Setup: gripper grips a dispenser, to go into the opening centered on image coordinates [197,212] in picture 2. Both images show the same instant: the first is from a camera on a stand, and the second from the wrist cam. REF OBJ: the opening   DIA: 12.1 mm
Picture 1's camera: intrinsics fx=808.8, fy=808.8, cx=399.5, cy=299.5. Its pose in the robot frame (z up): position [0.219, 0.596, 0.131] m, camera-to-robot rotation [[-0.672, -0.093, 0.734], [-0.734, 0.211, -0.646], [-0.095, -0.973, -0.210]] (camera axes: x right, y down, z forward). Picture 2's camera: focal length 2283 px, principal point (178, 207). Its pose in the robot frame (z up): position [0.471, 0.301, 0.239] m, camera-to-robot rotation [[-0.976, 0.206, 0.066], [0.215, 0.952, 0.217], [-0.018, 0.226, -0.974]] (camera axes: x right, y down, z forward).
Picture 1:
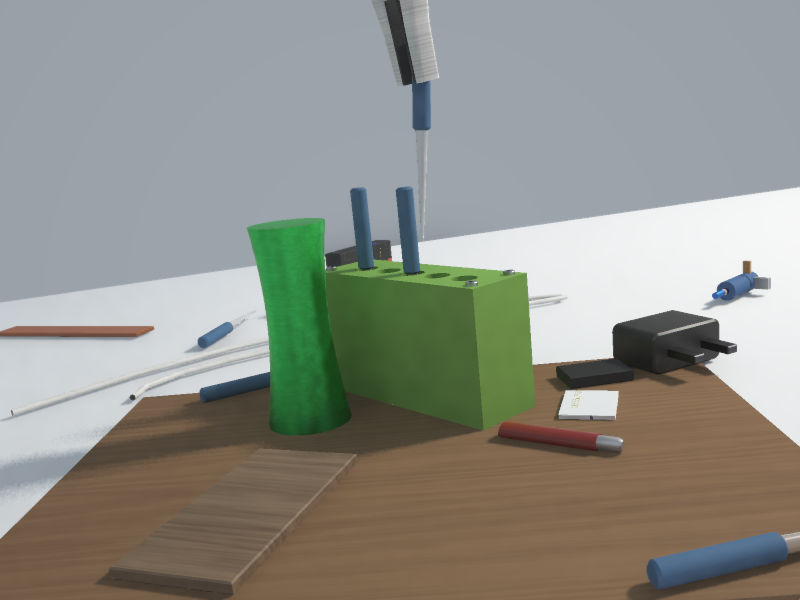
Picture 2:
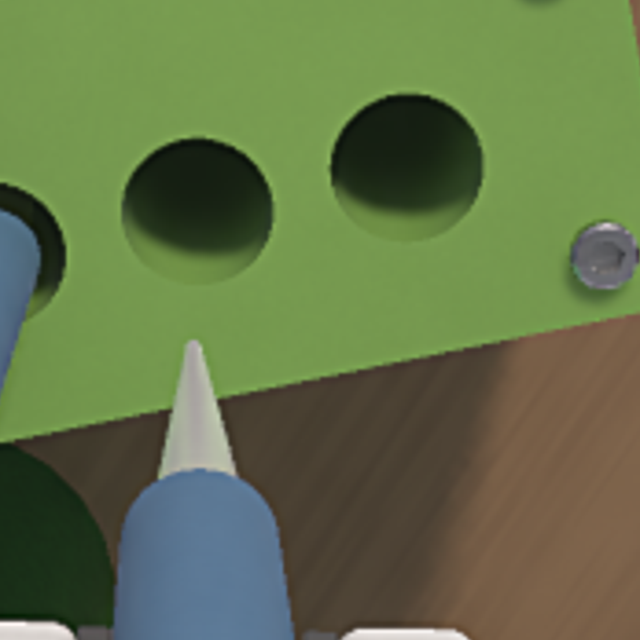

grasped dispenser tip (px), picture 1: (422, 241)
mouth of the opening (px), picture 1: (437, 275)
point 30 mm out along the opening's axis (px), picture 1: (431, 210)
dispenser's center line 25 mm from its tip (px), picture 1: (422, 185)
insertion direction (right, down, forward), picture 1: [0.10, 0.97, 0.21]
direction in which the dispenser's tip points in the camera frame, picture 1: [0.01, 0.98, 0.18]
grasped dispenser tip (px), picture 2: (193, 347)
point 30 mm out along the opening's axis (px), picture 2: (192, 314)
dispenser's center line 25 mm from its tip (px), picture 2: (196, 429)
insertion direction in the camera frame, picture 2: [0.02, -0.23, 0.97]
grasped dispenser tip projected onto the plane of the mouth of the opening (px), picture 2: (196, 287)
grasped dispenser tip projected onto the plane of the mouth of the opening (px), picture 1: (425, 277)
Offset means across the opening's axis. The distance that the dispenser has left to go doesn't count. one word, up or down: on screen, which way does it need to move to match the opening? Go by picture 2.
up
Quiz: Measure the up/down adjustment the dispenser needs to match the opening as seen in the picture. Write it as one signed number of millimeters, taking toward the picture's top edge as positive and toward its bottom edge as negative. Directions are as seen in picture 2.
+6.2 mm
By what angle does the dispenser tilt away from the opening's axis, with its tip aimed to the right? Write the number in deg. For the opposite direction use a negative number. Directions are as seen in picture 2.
-1
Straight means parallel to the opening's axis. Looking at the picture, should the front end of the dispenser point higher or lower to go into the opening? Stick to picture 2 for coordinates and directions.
higher
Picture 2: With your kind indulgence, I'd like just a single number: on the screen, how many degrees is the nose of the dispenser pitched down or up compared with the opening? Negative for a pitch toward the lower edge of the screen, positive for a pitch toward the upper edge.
-5°
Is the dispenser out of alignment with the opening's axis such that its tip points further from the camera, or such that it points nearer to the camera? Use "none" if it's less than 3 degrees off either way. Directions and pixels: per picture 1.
none
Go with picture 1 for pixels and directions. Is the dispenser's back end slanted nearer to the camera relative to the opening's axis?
no
